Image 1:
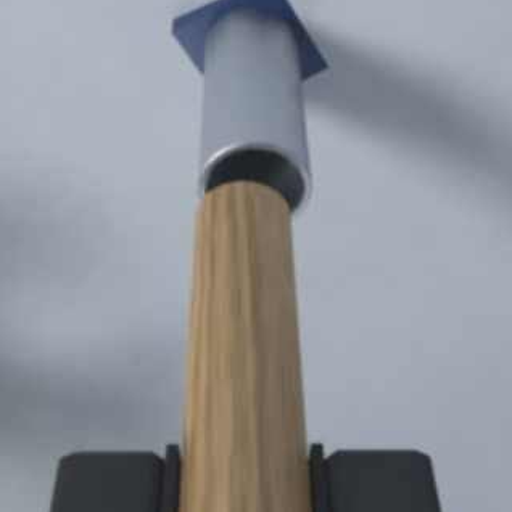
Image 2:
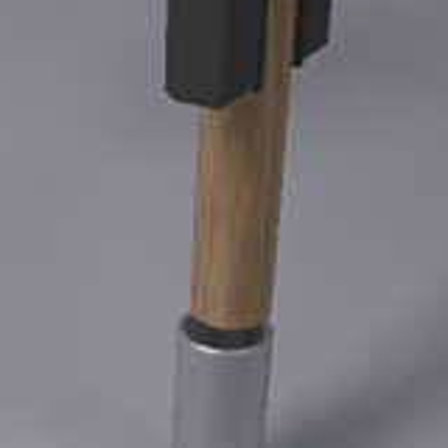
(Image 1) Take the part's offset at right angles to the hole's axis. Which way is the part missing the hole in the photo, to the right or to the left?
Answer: It's missing it to the left.

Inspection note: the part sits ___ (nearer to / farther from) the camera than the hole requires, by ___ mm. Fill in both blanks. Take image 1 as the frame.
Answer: Farther from, 1.9 mm

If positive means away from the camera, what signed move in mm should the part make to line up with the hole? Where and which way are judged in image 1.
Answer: -1.9 mm

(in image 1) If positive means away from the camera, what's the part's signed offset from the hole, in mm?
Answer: +1.9 mm
